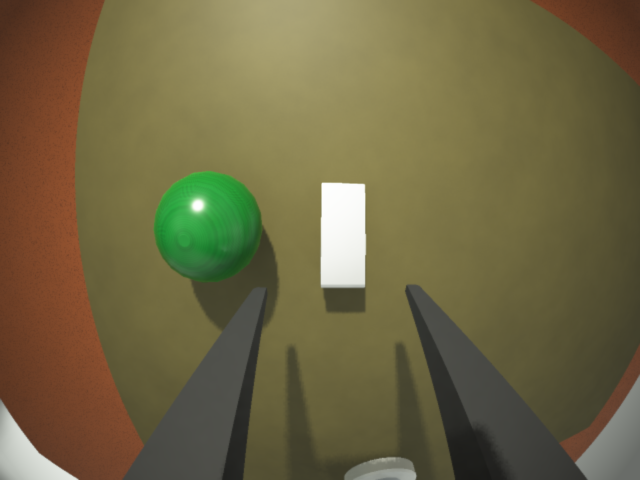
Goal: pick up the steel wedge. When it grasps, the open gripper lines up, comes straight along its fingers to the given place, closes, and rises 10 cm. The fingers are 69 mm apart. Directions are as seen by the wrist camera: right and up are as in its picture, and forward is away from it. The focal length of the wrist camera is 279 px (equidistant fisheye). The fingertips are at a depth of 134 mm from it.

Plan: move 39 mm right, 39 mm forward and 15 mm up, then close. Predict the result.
A finger hits the steel wedge on the way in.

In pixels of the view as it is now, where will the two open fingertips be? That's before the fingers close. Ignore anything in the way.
[341, 255] and [443, 253]
